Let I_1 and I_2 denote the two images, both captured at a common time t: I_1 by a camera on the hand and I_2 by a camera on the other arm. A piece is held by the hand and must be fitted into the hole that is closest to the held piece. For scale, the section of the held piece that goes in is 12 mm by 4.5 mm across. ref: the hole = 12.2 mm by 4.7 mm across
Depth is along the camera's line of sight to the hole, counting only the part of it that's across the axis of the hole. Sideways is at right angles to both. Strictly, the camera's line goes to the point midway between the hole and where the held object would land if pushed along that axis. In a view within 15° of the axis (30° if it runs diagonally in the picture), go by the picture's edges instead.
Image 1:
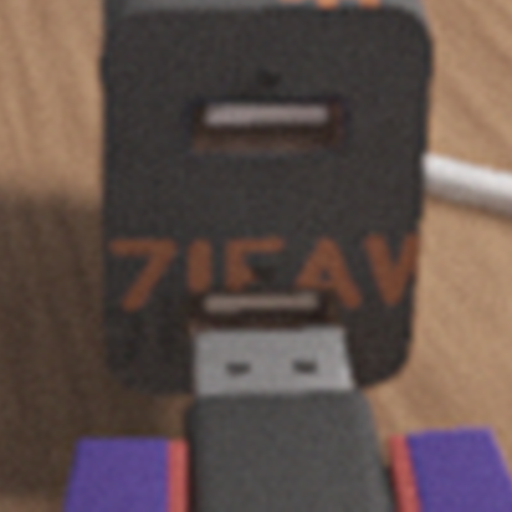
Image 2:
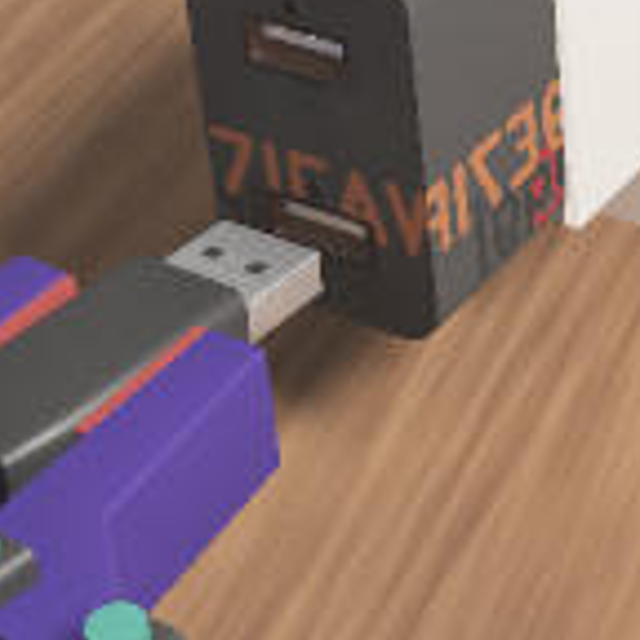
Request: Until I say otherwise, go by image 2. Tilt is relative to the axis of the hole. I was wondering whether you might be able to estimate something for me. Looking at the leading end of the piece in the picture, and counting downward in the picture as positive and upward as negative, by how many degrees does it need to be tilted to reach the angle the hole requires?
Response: -3°
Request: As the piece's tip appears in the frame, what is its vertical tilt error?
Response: Tip tilted down
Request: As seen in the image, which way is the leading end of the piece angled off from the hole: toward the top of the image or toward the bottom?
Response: bottom
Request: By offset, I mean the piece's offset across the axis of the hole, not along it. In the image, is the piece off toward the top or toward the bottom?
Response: Top
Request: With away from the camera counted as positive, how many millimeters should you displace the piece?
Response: 1.3 mm
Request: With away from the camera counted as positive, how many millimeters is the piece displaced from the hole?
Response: -1.3 mm
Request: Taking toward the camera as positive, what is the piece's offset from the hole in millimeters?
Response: 1.3 mm
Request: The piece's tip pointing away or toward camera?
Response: away
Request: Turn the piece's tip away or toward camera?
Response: toward
